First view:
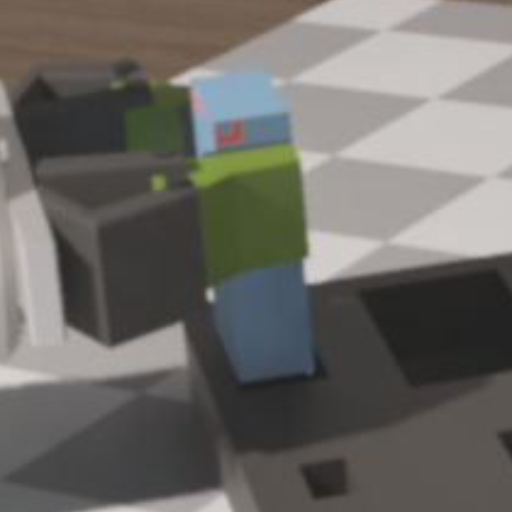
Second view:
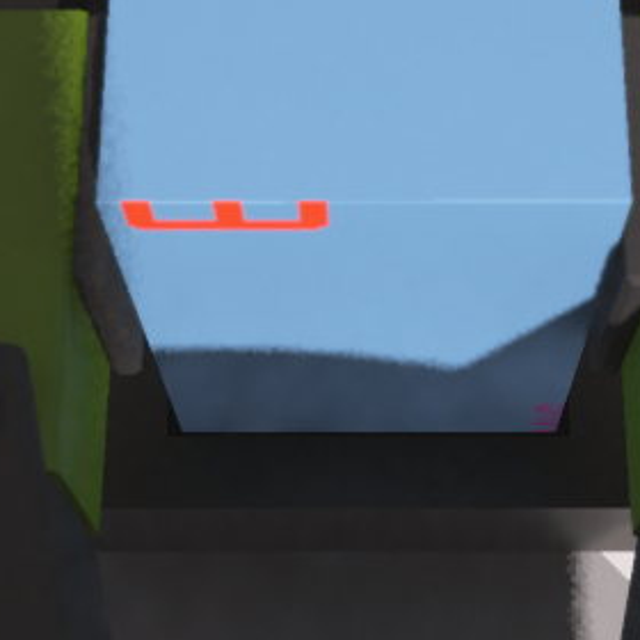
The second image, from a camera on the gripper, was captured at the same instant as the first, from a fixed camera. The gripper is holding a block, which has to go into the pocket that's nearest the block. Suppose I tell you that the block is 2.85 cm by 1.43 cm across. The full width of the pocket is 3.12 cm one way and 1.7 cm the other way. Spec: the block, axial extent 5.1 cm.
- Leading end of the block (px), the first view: (264, 349)
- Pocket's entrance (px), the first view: (272, 355)
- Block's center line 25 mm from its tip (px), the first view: (252, 226)
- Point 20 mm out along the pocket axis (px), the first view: (262, 257)
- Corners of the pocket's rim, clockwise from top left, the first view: (215, 333), (301, 319), (330, 377), (241, 392)
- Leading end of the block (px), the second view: (368, 341)
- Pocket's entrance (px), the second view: (368, 329)
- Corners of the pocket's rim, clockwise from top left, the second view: (175, 227), (560, 227), (570, 436), (166, 436)
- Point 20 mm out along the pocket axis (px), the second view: (368, 248)
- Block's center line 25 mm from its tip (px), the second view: (366, 236)
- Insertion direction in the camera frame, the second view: [0.00, 0.44, 0.90]
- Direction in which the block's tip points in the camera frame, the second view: [0.01, 0.44, 0.90]
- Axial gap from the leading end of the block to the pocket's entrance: 1.3 mm
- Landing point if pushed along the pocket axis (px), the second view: (368, 345)
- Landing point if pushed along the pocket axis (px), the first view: (265, 356)

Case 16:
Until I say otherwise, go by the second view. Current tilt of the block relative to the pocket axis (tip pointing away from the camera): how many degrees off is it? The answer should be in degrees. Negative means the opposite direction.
0

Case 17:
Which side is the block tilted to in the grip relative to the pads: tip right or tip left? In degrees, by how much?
0°

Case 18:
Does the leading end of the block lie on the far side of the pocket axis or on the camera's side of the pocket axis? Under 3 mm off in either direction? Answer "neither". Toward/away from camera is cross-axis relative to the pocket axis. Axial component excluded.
neither

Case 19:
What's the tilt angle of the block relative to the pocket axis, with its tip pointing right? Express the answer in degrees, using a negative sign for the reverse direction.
0

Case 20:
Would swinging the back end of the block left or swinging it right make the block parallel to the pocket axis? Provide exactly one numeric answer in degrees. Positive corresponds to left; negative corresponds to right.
0

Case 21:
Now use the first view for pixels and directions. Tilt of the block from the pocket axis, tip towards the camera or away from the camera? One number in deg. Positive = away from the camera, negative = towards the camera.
0

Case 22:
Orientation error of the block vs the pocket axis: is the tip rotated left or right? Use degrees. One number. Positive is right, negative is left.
0

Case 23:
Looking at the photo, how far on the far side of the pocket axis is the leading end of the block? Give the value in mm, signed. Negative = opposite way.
-0.2
